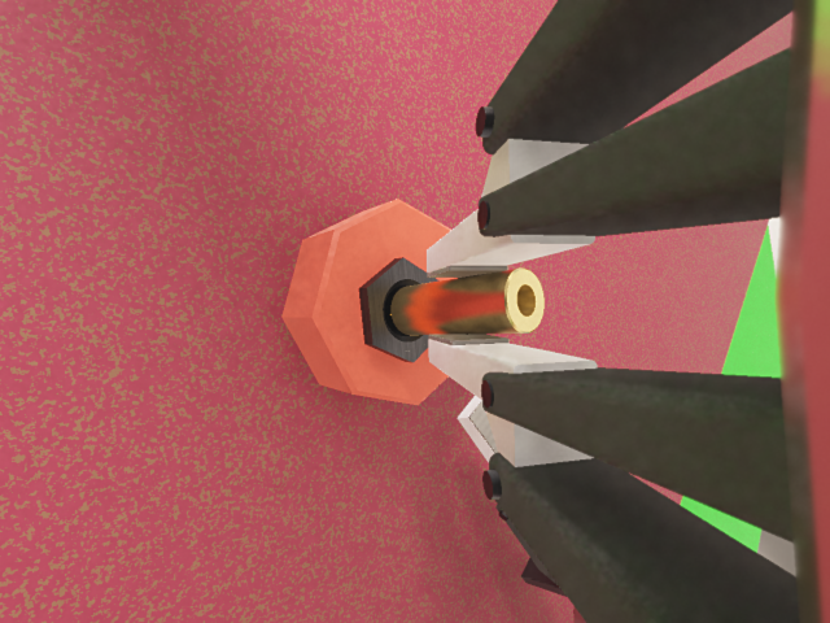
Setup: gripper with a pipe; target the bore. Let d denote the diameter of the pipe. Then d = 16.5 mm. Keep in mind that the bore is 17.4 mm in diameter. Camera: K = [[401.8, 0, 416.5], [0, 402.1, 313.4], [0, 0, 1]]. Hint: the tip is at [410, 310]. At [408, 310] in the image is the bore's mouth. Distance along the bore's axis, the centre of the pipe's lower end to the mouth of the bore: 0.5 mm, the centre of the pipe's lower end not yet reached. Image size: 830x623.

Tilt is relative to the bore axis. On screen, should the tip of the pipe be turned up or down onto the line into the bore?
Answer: up
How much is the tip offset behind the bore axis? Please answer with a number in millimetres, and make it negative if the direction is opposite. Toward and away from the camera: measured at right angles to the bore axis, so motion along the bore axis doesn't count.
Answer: 0.4
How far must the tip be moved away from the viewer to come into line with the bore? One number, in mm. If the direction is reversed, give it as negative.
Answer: -0.4
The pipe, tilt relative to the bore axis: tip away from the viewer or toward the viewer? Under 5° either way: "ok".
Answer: ok
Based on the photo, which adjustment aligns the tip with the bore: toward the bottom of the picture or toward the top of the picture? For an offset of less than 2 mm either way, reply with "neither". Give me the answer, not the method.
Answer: neither
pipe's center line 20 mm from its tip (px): [453, 306]
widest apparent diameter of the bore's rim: 52 px
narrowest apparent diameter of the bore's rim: 40 px
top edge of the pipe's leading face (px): [409, 286]
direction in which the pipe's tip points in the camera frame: [-0.64, 0.05, 0.76]
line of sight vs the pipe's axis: 39°
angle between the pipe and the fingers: 28°
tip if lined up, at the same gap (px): [409, 310]
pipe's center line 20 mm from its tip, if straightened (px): [453, 310]
